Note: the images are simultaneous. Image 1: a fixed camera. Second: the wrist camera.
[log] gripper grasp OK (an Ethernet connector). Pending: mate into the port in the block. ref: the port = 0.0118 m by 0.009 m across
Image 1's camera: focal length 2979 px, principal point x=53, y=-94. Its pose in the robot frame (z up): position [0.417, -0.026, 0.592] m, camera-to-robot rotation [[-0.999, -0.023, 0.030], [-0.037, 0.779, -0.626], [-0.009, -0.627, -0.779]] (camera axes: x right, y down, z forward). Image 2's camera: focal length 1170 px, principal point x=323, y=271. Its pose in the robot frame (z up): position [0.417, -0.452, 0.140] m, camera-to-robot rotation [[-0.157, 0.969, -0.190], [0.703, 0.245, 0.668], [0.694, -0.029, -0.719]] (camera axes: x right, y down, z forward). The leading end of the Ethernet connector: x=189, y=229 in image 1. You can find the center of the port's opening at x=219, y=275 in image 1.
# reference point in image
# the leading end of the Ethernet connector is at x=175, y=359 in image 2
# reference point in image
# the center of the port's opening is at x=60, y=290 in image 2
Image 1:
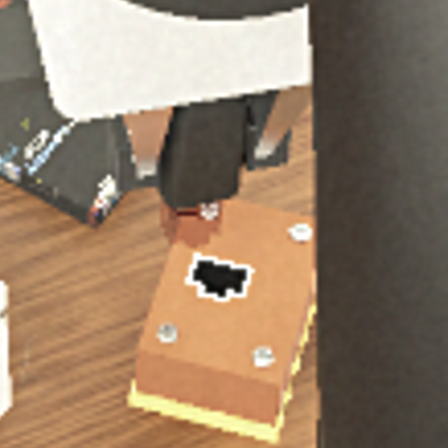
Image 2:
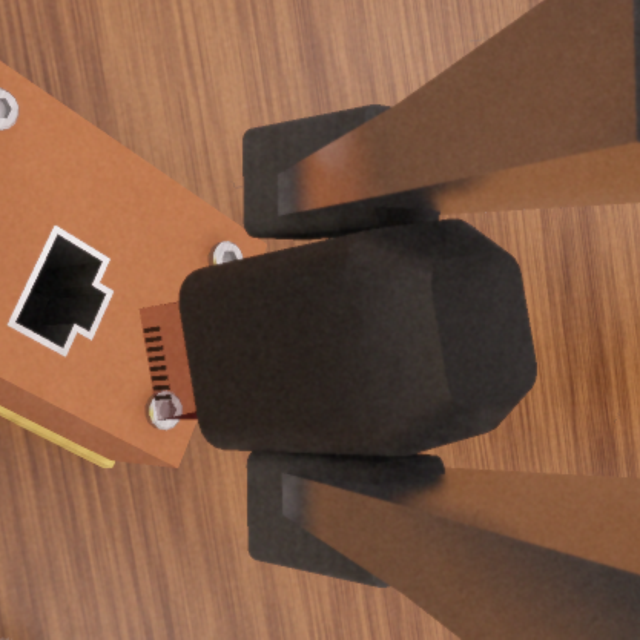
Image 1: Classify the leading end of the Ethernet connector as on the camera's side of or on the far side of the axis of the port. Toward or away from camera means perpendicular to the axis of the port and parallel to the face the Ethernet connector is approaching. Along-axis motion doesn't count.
Camera's side

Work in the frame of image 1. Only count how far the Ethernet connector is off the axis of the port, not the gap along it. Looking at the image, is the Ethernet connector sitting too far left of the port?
Yes

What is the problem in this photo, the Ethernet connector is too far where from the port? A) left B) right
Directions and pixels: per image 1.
A

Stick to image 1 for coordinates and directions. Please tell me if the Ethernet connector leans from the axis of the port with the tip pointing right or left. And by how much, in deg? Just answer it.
1 deg left

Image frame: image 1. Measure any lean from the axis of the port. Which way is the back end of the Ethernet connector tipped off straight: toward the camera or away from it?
The back end is tipped away from the camera.

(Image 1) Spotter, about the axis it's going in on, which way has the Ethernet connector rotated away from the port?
Counterclockwise

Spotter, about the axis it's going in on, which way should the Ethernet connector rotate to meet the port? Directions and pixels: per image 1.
Clockwise
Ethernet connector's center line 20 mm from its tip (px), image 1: x=196, y=167
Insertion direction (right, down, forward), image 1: [-0.01, 0.68, 0.73]
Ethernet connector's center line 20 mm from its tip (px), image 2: x=279, y=348
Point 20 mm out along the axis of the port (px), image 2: x=150, y=281
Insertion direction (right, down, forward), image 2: [-0.64, 0.06, 0.76]
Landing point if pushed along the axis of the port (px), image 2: x=74, y=360
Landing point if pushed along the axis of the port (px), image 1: x=185, y=287
